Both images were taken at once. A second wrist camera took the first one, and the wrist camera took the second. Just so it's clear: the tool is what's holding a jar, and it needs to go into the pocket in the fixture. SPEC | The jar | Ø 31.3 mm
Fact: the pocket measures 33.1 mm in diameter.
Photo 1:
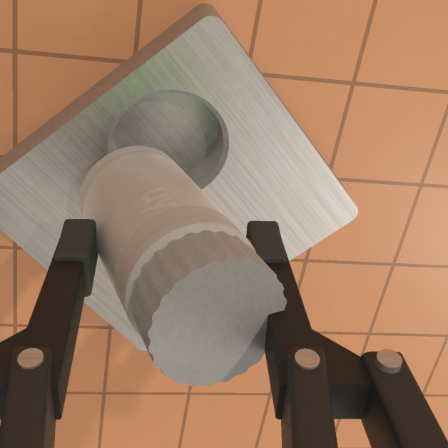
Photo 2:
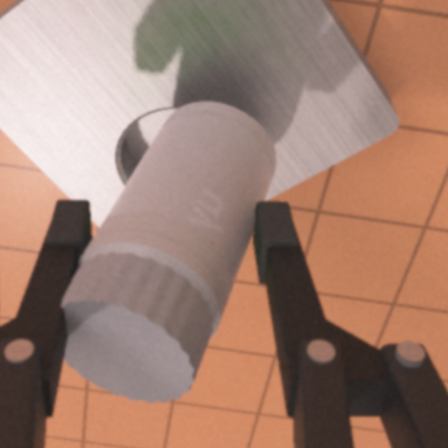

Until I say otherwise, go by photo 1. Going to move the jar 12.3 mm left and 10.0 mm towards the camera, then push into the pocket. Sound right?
No. That move goes the wrong way. Swing the jar's rear end 15 degrees left and 5 degrees away from the camera, pivoting on its leading end. Move the jar 12.3 mm right and 10.0 mm towards the camera. Then slide it straight in.
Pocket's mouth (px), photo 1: (168, 147)
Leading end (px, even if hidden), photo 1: (131, 194)
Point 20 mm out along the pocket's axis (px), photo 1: (174, 180)
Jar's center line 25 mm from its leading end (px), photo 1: (157, 233)
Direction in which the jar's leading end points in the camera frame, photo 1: [-0.36, -0.36, 0.86]
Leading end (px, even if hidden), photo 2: (219, 148)
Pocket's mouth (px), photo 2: (178, 163)
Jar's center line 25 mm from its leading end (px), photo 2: (188, 211)
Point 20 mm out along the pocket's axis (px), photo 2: (171, 206)
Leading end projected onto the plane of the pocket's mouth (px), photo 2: (220, 131)
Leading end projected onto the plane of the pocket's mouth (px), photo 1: (130, 180)
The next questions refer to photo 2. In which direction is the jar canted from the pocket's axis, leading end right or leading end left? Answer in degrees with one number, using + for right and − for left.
14
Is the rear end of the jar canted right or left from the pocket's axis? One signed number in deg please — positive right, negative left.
-14
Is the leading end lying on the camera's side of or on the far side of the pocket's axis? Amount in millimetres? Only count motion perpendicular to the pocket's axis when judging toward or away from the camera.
11.7 mm to the camera's side
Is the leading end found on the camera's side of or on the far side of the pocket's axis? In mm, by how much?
11.7 mm to the camera's side
